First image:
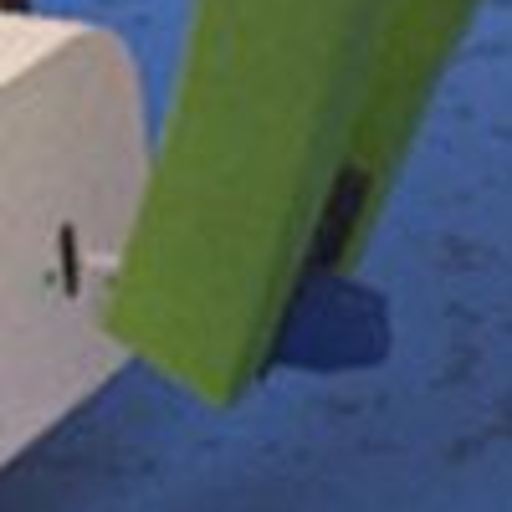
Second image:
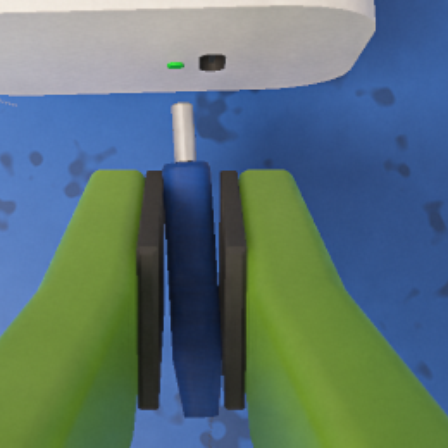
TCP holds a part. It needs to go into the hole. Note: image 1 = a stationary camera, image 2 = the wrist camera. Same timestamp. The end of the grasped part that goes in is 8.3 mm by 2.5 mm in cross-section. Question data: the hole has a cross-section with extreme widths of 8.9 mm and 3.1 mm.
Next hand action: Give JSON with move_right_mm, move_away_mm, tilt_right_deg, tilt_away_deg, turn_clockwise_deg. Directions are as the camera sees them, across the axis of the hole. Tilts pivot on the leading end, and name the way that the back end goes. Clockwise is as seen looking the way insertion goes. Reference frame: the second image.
{"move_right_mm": 3.7, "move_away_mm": -0.7, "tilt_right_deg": -2, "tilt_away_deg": 0, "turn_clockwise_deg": 0}
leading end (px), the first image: (93, 287)
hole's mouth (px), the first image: (69, 260)
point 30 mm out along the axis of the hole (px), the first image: (311, 300)
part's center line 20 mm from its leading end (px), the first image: (258, 311)
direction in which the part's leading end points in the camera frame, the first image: [-0.85, -0.13, 0.51]
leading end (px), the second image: (182, 108)
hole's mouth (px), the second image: (212, 63)
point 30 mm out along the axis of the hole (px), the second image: (220, 324)
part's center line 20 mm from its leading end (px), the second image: (193, 282)
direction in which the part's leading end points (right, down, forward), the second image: [-0.06, -0.96, 0.26]
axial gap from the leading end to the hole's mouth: 5.3 mm
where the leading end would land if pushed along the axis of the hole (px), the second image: (181, 65)
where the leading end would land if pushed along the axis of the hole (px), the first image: (51, 280)
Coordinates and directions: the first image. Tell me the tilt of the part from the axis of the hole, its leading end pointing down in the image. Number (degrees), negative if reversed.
1
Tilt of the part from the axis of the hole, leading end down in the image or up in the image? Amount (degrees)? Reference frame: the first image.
1 deg down
